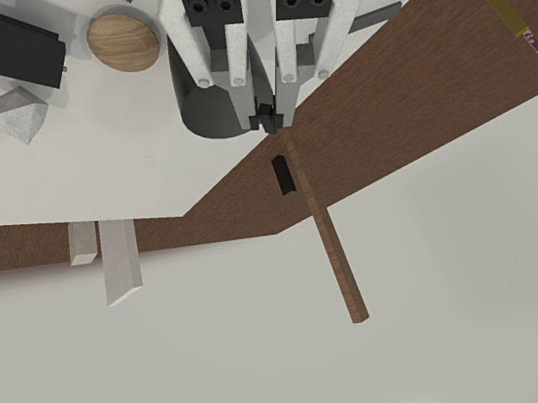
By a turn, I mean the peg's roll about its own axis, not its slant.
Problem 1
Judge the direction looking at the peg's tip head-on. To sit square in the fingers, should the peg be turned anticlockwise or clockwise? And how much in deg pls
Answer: 20.0° clockwise
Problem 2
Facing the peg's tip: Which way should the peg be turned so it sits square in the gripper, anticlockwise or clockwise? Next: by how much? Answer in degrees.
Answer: 20.0° clockwise
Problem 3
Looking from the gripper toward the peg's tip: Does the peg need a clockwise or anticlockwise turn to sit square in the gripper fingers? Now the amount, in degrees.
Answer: 20.0° anticlockwise
